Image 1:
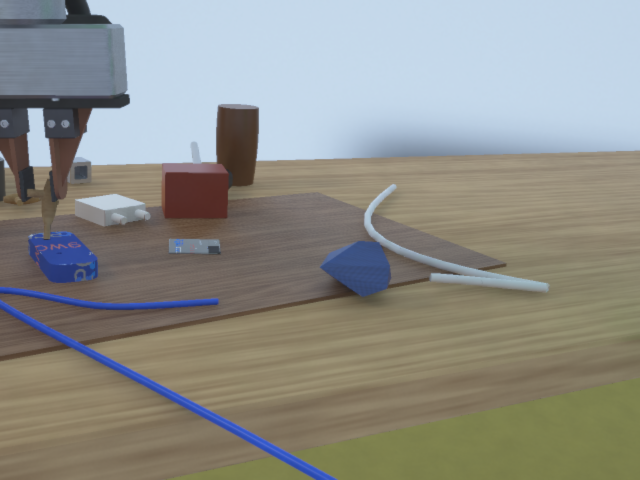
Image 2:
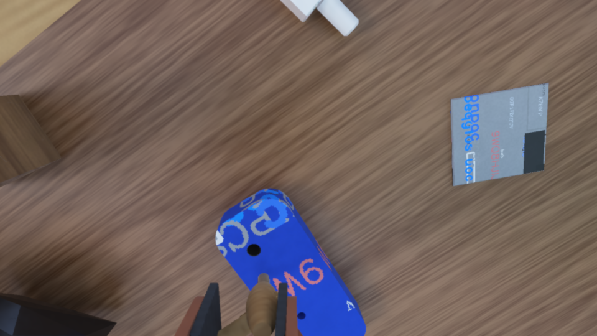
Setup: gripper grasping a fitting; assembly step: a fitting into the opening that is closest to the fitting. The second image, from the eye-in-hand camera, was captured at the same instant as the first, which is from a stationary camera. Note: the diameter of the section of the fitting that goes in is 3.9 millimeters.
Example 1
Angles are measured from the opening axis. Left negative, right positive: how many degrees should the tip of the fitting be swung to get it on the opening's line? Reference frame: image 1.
6°

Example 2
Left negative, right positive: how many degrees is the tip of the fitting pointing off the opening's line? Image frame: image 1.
-6°

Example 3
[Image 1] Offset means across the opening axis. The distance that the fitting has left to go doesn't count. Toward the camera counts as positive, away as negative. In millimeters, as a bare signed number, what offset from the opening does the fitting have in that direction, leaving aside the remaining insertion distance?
9.6

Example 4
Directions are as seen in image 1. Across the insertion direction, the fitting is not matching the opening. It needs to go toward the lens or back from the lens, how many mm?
Back from the lens, 9.6 mm.

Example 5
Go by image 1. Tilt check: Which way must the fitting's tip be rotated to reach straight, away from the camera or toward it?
The tip must be rotated 13° away from the camera.

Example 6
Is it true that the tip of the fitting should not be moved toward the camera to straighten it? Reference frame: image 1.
Yes

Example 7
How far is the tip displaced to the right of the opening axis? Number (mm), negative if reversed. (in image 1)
0.0
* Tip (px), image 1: (46, 238)
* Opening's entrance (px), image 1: (46, 238)
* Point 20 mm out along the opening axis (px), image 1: (45, 207)
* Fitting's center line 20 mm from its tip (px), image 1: (49, 205)
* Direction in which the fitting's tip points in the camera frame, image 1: [-0.08, 1.00, 0.02]
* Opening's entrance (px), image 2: (253, 250)
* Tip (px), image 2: (263, 278)
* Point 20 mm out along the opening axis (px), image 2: (250, 285)
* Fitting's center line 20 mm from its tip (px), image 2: (263, 302)
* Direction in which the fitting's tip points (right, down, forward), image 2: [-0.08, -0.03, 1.00]
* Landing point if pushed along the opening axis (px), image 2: (263, 273)
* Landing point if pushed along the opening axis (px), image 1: (46, 243)

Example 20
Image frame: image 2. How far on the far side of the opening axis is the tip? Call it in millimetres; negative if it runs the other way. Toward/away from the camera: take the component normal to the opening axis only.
8.8

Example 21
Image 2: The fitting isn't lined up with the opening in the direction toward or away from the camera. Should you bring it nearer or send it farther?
Nearer
